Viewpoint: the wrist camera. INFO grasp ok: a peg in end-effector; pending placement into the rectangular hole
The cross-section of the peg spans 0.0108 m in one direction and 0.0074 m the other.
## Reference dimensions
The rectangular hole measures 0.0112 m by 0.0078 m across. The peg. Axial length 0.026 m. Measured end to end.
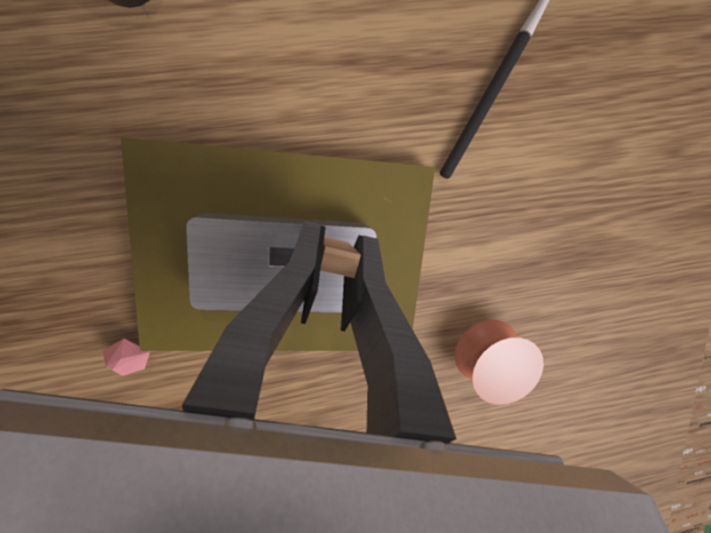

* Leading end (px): [331, 248]
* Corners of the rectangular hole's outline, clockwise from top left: [269, 247], [297, 248], [296, 267], [269, 265]
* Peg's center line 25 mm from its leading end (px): [340, 262]
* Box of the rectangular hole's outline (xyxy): [269, 247, 297, 267]
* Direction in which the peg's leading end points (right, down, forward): [-0.17, -0.22, 0.96]

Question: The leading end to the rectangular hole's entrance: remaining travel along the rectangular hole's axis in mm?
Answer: Unclear from nearly end-on: about 4 to 19 mm. A side view would settle it.
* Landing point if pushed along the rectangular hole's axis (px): [328, 240]
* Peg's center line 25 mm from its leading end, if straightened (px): [338, 266]

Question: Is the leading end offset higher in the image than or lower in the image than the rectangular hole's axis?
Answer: Higher

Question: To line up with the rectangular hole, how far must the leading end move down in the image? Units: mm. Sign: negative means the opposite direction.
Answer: +6.2

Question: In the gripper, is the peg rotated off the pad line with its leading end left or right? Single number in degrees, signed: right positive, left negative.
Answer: -0.8

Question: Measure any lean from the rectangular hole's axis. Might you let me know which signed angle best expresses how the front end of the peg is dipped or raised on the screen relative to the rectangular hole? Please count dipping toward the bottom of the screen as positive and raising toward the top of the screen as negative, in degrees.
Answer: +2.8°

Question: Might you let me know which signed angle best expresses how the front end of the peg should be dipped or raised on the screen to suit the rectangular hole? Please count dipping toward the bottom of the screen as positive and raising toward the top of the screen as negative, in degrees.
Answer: -2.8°

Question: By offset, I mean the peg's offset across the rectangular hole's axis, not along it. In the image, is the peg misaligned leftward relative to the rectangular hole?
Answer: No

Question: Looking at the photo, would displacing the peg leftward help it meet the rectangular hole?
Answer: Yes

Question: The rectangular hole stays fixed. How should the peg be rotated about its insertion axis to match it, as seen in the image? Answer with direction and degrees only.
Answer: counterclockwise 10.4 degrees
